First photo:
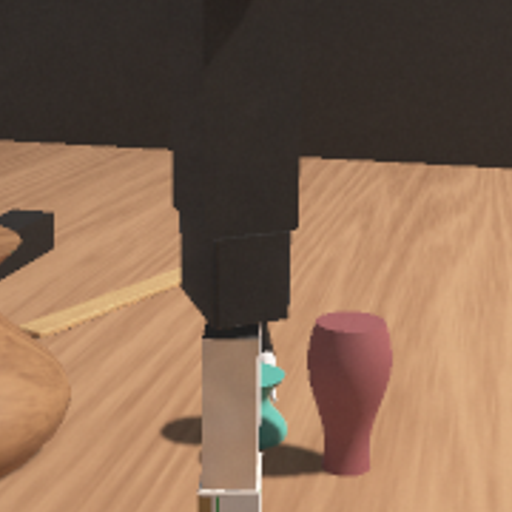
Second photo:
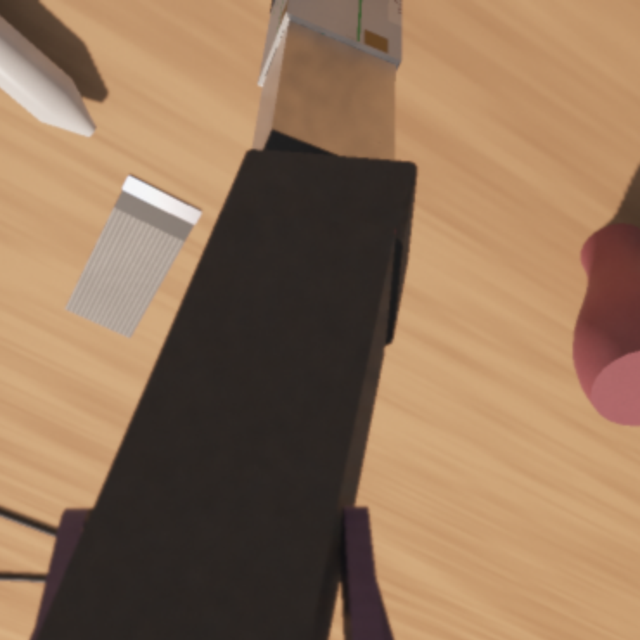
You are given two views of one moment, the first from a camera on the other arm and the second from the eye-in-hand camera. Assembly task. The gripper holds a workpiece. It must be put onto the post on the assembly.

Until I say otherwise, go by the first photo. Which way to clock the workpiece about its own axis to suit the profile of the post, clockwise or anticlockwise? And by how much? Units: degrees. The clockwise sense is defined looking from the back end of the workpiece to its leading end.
Clockwise, 22.2 degrees

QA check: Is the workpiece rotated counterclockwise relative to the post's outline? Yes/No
Yes

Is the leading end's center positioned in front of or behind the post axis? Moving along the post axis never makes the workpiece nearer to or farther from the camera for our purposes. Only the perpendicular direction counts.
Behind

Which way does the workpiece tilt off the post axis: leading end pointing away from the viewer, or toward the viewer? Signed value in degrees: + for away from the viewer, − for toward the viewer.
6.9

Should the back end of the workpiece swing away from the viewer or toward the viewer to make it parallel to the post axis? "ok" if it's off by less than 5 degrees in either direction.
Away

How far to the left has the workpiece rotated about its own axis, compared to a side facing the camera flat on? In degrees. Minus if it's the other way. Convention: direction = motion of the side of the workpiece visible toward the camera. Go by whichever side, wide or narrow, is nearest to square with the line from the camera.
-19.0
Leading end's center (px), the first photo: (233, 302)
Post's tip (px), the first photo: (232, 325)
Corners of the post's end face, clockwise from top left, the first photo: (208, 311), (261, 312), (258, 339), (201, 339)
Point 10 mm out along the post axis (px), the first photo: (233, 283)
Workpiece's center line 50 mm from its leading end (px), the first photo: (234, 87)
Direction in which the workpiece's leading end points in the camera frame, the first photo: [-0.05, 0.93, 0.36]
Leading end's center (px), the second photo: (328, 208)
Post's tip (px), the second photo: (317, 186)
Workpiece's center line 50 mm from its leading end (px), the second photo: (264, 423)
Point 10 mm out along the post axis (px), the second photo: (314, 223)
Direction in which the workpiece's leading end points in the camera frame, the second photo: [0.21, -0.72, 0.66]
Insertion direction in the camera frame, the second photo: [0.10, -0.76, 0.64]
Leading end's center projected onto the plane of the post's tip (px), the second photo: (330, 191)
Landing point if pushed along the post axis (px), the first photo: (233, 322)
